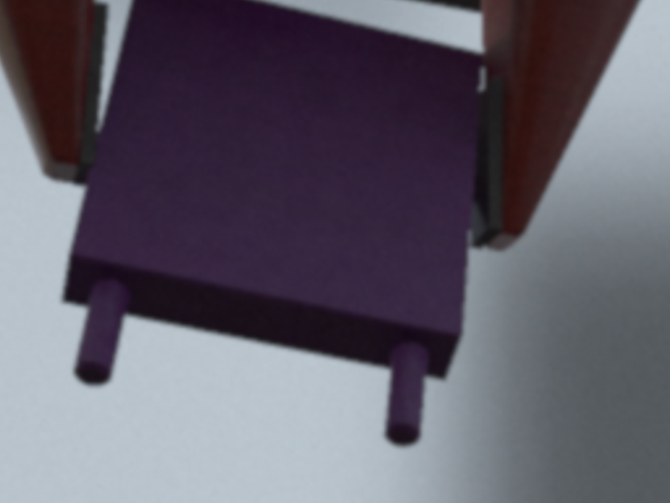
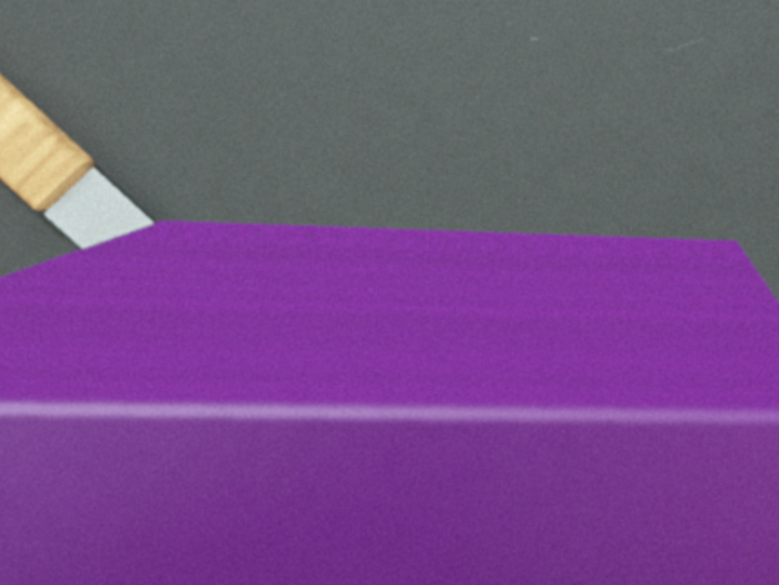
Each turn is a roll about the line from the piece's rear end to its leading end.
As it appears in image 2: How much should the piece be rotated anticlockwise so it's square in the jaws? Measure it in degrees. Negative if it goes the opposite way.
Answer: +4
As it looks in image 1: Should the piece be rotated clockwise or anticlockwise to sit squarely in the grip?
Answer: clockwise
